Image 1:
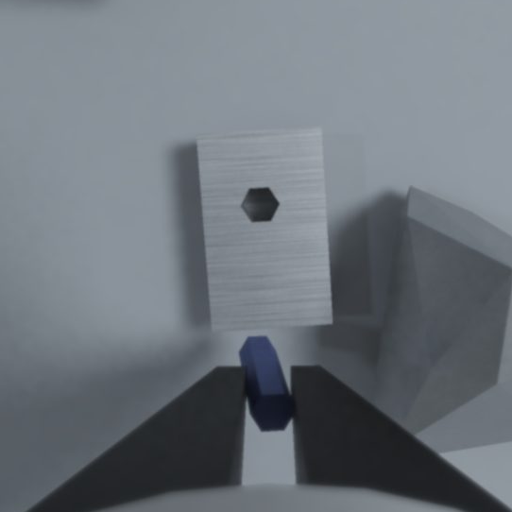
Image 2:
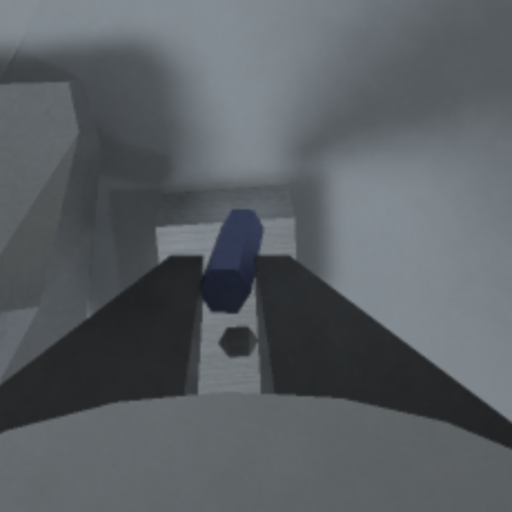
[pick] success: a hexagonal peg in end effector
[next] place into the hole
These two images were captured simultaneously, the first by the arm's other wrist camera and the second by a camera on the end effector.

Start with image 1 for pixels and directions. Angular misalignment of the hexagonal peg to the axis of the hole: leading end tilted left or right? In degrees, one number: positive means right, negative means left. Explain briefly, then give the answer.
Leading end at [257, 351]
30 mm back along its center line: [270, 402]
If it were straight, that would be at [253, 385]
The difference has a component of 16.3 px right
At about 4.6 px/mm, that's 16.3 / 4.6 = 3.5 mm
Its rear end leans asin(3.5 / 30) = 7° that way, so its leading end points left
Answer: -7
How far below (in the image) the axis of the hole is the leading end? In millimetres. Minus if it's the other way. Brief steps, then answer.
Leading end at [257, 351], hole at [260, 204]
Gap along the axis ≈ 10.6 mm
Pushed straight in, it lands at [258, 341]
Its miss has a component of 137.0 px down in the image
Scale that way ≈ 3.59 px/mm
Offset = 137.0 / 3.59 = 38.2 mm
Answer: +38.2
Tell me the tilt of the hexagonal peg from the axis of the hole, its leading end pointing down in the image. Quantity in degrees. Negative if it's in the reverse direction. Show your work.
Leading end at [257, 351]
30 mm back along its center line: [270, 402]
If it were straight, that would be at [253, 385]
The difference has a component of 17.4 px down in the image
At about 4.46 px/mm, that's 17.4 / 4.46 = 3.9 mm
Its rear end leans asin(3.9 / 30) = 7° that way, so its leading end points up in the image
Answer: -7
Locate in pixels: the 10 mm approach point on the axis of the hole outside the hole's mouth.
[259, 205]
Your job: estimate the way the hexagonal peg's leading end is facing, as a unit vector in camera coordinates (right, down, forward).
[-0.16, -0.24, 0.96]
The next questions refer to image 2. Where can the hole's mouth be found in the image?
[238, 342]
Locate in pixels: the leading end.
[242, 227]
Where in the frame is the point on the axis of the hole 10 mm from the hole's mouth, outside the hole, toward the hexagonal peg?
[239, 366]
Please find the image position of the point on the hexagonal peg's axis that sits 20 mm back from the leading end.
[233, 260]
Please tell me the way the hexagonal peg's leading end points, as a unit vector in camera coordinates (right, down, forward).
[0.06, -0.21, 0.98]
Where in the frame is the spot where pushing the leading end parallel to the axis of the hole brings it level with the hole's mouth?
[241, 207]
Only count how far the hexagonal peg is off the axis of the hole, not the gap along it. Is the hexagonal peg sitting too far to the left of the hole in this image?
No
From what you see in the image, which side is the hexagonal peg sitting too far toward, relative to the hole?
The right
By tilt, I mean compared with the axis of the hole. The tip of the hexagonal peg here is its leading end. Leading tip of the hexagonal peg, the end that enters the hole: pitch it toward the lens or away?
Toward the lens
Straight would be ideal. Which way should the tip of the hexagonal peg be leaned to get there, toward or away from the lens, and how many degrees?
Toward the lens, 8°
